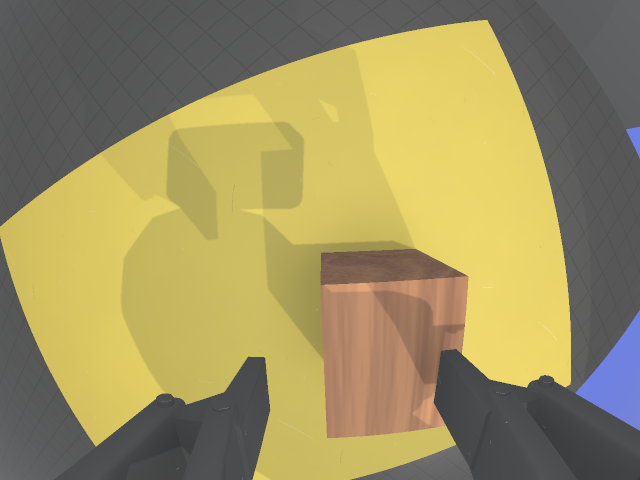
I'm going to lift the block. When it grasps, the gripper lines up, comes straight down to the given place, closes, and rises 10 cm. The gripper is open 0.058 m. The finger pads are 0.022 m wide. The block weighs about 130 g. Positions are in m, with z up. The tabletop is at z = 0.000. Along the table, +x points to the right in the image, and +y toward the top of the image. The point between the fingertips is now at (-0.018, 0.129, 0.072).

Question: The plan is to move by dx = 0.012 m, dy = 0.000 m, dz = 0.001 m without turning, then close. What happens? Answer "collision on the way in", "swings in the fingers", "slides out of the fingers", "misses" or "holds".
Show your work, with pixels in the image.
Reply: Open fingertips: (303, 387) and (469, 375)
Their height above the table: 0.073 m
Way in: clear.
Between the pads: nothing. They close 0.007 m short of it.
Answer: misses
